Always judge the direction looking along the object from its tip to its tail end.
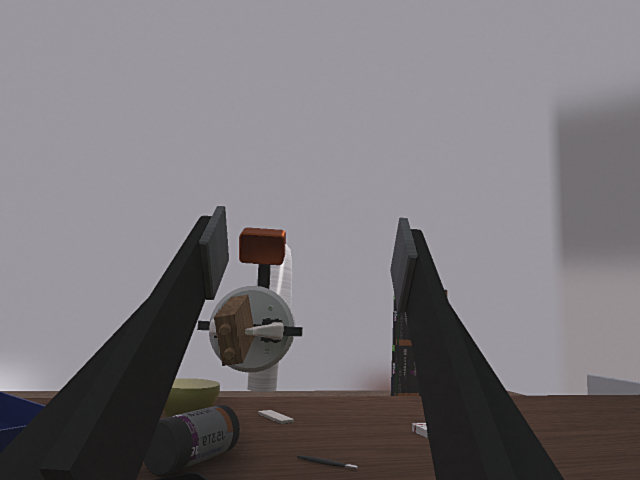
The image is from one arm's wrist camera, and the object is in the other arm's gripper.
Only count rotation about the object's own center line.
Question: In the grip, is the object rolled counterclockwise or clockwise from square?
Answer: counterclockwise
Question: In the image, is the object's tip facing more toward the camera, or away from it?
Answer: toward
